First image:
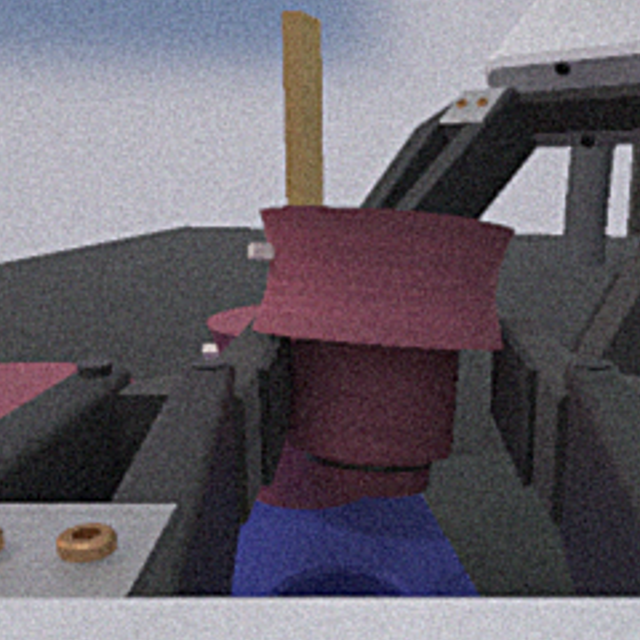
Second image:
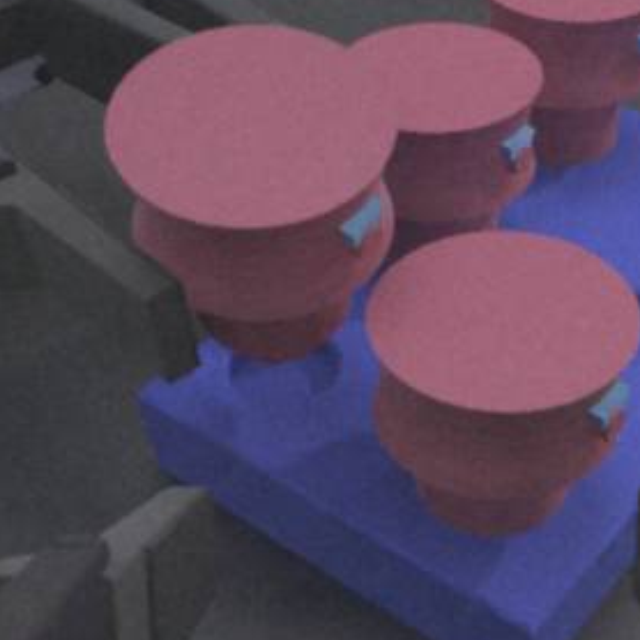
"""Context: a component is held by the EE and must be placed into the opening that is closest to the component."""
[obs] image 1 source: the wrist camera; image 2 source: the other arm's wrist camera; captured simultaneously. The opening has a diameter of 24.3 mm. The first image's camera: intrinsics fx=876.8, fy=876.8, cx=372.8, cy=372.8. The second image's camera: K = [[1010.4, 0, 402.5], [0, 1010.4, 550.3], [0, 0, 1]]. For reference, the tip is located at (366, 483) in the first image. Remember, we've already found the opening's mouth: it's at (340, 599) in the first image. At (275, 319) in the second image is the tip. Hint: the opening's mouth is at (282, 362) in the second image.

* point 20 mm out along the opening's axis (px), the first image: (339, 494)
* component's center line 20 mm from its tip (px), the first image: (375, 373)
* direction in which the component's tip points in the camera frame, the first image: [-0.08, 0.99, 0.08]
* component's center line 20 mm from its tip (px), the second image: (267, 245)
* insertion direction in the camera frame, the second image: [0.02, 0.61, 0.80]
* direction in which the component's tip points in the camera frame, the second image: [-0.03, 0.46, 0.89]
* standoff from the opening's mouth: 19.2 mm
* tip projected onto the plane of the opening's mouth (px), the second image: (287, 390)
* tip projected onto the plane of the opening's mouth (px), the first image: (366, 579)

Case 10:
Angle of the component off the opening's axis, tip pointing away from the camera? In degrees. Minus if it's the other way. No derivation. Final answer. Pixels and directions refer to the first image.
-10

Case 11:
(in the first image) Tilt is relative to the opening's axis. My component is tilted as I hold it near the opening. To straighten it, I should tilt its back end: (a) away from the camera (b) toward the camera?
b

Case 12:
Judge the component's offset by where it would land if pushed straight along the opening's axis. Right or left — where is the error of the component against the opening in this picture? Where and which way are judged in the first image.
Right

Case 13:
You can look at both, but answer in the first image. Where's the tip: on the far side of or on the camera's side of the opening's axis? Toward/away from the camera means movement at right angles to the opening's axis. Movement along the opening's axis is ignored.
far side

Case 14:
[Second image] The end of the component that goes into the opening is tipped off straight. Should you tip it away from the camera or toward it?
toward

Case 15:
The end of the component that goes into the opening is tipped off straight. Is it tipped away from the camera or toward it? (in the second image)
away
